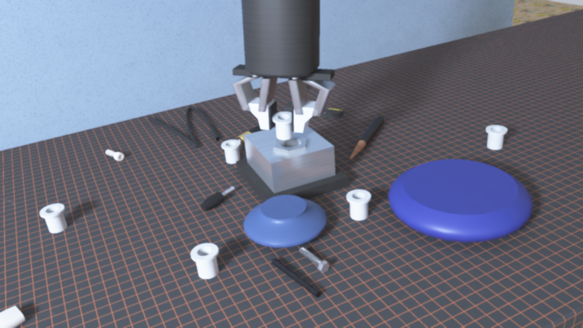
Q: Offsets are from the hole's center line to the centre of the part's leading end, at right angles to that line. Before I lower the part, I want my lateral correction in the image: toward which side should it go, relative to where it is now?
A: The right.
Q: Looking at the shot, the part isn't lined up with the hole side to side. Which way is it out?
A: Left
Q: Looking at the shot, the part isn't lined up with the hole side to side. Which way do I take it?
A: Right
